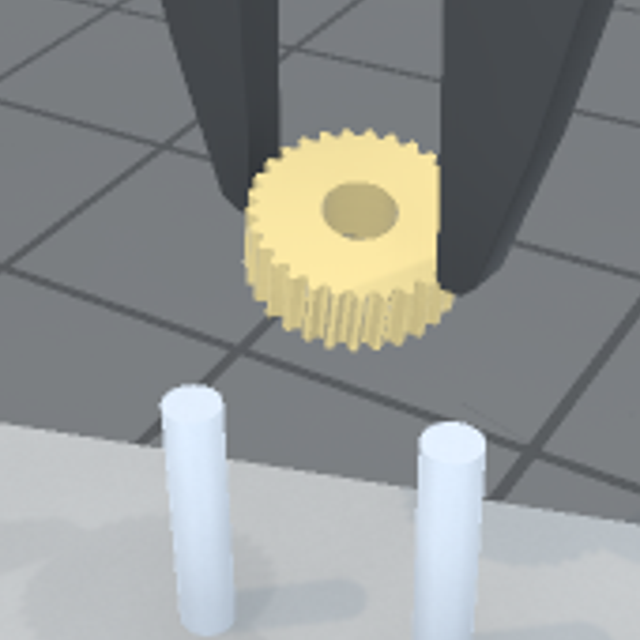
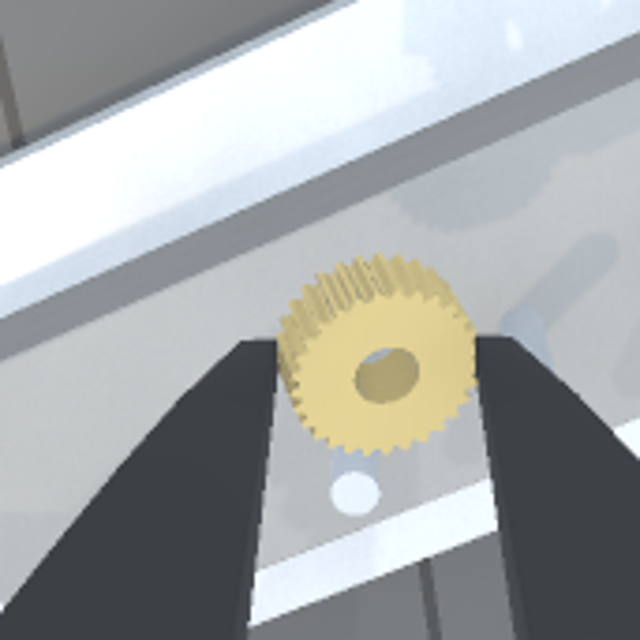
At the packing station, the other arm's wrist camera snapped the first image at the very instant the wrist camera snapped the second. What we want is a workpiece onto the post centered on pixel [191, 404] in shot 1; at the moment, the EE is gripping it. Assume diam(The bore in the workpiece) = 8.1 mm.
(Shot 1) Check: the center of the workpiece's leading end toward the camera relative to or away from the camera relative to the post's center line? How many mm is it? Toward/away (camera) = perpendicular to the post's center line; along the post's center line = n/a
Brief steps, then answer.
Shot 1: leading end at [351, 263], post at [191, 404]
Shot 2: leading end at [368, 336], post at [355, 493]
Let g be the gap along the axis, d the offset away from shot 1's camera, and s the offset to the right in shot 1
s ≈ 17.5 mm
In shot 1 it looks 14.1 mm out along the axis: 0.79 g + 0.62 d - 0.04 s = 14.1
In shot 2 it looks -19.5 mm out along the axis: 0.47 g - 0.66 d - 0.58 s = -19.5
Solving: g = 4.9 mm, d = 17.6 mm
=> away, 17.6 mm

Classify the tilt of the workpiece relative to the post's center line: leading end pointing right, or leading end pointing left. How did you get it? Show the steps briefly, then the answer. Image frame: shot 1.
Leading end at [351, 263]
10 mm back along its center line: [360, 203]
If it were straight, that would be at [352, 185]
The difference has a component of 7.1 px right
At about 9.55 px/mm, that's 7.1 / 9.55 = 0.7 mm
Its tail end leans asin(0.7 / 10) = 4° that way, so its leading end points left
=> left

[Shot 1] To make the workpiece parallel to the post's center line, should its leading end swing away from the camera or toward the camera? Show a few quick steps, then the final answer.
If it were straight, the workpiece would be seen about 57° from end-on
It's seen about 40° from end-on
Its tail end leans 57 - 40 = 17° toward the camera, so its leading end points away from the camera
=> toward
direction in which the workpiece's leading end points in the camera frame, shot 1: [0.01, 0.59, 0.80]
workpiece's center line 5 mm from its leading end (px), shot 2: [378, 358]
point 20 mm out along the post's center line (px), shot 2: [354, 571]
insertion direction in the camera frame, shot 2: [0.03, -0.38, 0.92]
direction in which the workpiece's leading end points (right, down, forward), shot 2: [-0.23, -0.53, 0.82]
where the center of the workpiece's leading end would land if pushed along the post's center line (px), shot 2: [368, 321]
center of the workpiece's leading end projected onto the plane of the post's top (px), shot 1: [351, 301]
